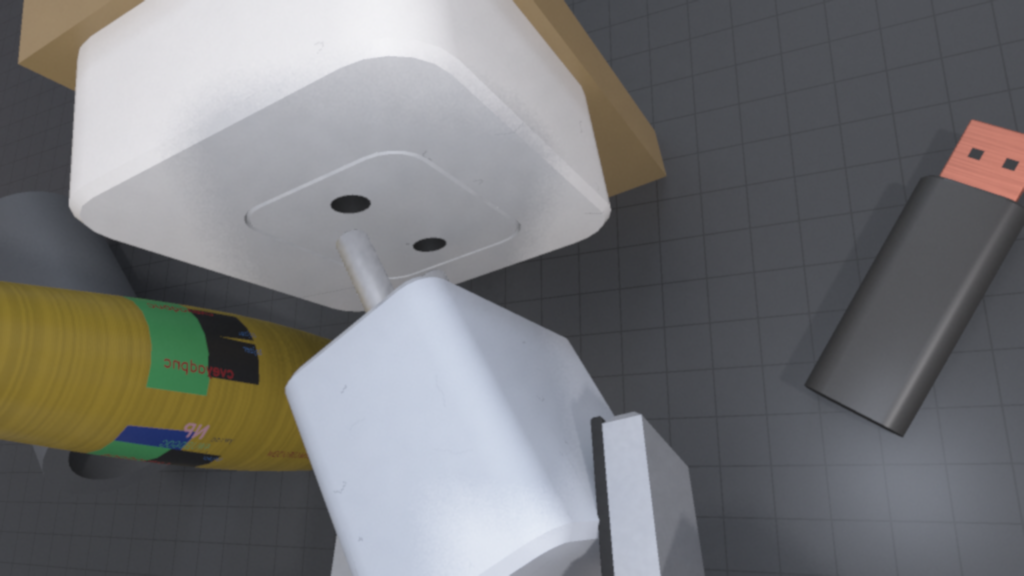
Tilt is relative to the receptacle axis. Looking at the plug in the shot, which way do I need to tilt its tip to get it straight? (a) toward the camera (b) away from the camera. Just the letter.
a
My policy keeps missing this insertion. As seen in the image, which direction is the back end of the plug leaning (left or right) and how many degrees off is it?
Right, 17 degrees
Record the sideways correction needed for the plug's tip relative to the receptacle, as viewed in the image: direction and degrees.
Right, 17°
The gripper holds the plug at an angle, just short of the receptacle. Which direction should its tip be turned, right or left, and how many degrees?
Right, 17 degrees
